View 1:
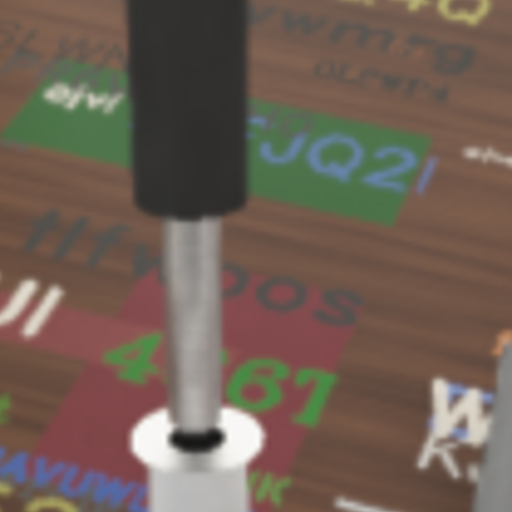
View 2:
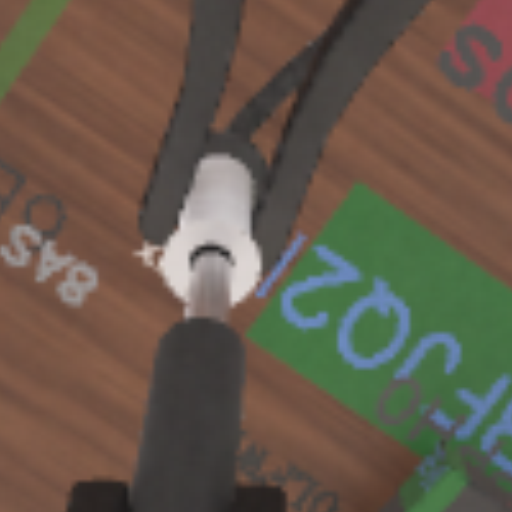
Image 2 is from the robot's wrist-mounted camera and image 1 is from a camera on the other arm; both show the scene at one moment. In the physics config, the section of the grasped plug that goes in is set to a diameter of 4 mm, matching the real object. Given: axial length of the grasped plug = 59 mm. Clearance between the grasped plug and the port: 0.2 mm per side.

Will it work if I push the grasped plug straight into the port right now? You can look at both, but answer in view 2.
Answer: Yes. It's lined up and straight, so guide it straight in.
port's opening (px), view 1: [197, 438]
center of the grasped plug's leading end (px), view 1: [195, 424]
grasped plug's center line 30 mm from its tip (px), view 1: [187, 29]
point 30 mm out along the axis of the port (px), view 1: [186, 47]
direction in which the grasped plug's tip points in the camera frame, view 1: [-0.01, 0.90, 0.44]
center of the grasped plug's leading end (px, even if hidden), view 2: [212, 269]
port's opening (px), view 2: [211, 264]
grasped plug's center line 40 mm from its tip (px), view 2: [184, 492]
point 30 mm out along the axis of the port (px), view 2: [194, 419]
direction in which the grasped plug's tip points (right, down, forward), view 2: [0.02, -0.43, 0.90]
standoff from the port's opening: 1 mm
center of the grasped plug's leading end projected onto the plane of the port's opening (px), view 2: [212, 264]
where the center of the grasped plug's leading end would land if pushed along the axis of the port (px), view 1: [195, 439]
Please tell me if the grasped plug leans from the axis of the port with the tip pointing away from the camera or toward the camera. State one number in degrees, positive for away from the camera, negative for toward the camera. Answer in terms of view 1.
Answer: -0.2
